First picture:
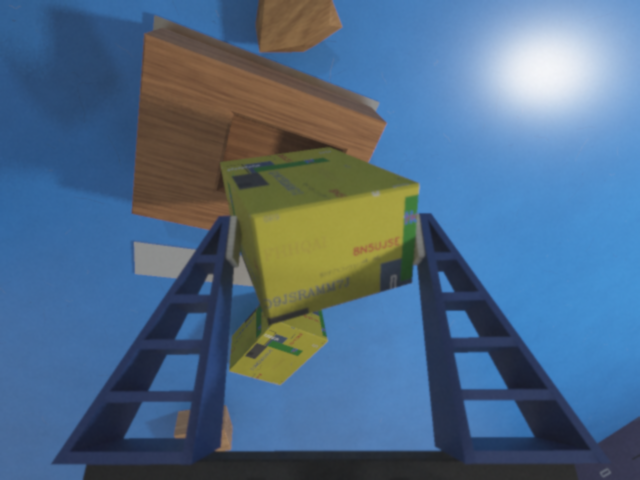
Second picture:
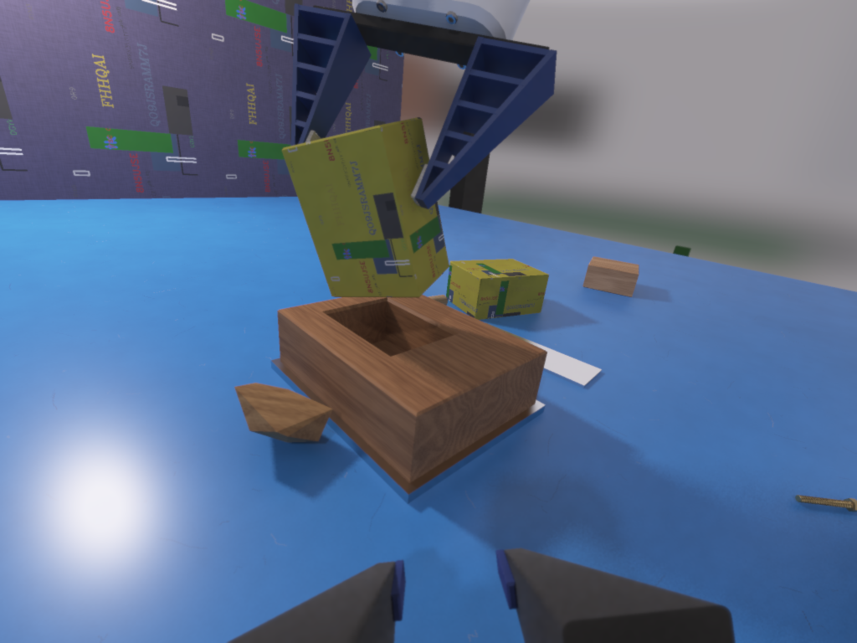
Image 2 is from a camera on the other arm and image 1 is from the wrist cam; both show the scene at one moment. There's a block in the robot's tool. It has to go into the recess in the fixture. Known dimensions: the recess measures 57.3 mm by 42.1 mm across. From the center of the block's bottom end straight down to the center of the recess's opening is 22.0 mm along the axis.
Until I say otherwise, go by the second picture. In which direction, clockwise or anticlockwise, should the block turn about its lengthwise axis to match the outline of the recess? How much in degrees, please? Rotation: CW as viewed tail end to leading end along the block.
Clockwise, 21°
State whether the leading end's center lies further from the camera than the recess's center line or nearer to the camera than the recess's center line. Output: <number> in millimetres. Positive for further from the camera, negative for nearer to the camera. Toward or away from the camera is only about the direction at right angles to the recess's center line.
0.1
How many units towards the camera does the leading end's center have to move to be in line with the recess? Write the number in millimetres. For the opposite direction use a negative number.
0.1
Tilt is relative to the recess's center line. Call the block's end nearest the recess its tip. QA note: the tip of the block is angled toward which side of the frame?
Right
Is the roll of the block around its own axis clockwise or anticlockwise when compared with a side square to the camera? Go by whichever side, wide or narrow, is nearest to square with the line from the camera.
Clockwise
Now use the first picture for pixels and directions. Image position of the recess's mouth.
(279,171)
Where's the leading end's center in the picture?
(281,191)
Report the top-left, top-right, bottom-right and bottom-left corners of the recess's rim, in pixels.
(233,114), (344,150), (316,216), (216,192)
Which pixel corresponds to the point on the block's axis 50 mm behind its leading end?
(319,230)
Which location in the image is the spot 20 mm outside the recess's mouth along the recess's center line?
(281,189)
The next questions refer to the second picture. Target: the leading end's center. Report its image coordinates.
(391,282)
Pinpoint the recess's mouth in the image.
(388,322)
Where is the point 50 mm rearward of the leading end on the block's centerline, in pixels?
(364,181)
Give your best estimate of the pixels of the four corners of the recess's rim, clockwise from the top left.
(325,311), (387,298), (454,333), (391,354)
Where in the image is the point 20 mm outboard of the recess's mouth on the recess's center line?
(390,286)
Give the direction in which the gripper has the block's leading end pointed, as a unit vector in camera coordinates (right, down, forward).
[0.20, 0.87, 0.45]
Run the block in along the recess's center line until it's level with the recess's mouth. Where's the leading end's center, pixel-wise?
(389,322)
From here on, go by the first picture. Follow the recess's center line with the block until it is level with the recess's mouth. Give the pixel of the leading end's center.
(279,172)
